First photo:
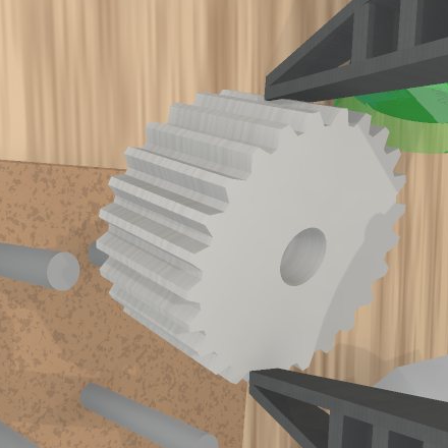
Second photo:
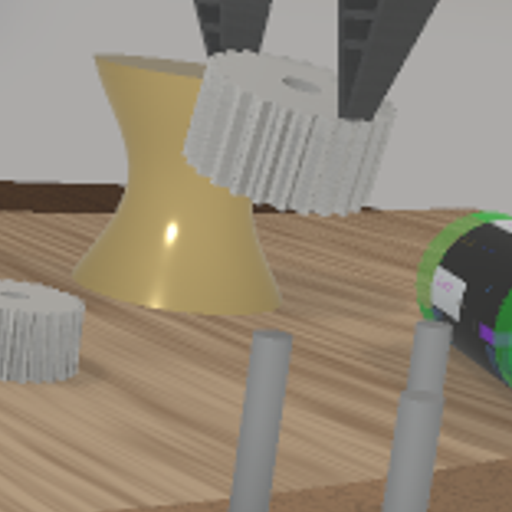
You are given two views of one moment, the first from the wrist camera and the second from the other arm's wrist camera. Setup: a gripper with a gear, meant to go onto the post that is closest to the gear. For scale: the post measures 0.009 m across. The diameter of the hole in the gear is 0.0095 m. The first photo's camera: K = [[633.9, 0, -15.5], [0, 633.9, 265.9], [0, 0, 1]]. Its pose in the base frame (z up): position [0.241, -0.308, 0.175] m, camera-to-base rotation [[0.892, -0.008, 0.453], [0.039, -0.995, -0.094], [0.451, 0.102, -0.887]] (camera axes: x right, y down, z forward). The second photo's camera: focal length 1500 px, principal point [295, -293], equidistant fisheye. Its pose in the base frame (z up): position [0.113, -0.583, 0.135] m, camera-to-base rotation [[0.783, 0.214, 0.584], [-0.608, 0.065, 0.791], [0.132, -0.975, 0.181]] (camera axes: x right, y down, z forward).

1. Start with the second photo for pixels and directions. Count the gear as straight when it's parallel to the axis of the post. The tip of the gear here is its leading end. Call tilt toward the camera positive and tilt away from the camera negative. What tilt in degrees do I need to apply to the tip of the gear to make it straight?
+12°
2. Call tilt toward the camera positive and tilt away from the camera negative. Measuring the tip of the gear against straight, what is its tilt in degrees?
-12°
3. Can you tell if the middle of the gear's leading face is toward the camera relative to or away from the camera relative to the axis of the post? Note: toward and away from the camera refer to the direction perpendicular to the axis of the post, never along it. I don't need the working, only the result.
away
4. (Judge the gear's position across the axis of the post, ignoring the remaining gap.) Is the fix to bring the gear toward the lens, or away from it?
Toward the lens, 14.5 mm.
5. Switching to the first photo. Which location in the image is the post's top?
[63, 271]
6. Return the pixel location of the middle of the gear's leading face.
[199, 215]
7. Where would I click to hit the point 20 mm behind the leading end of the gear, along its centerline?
[289, 251]
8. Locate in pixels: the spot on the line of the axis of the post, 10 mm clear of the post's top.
[89, 276]
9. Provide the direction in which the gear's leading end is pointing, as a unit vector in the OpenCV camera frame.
[-0.41, -0.35, 0.84]
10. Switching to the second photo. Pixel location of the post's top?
[273, 334]
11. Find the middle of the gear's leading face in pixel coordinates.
[275, 174]
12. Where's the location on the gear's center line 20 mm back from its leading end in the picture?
[299, 96]
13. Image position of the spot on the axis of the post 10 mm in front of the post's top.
[279, 292]
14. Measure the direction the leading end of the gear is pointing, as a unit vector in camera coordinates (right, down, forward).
[-0.27, 0.96, 0.03]
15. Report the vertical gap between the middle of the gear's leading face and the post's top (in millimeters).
34.7 mm
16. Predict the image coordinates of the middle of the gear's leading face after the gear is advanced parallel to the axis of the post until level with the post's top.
[256, 317]
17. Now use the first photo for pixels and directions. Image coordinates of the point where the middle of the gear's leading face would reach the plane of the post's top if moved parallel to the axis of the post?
[86, 210]
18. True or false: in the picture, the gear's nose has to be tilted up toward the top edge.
False
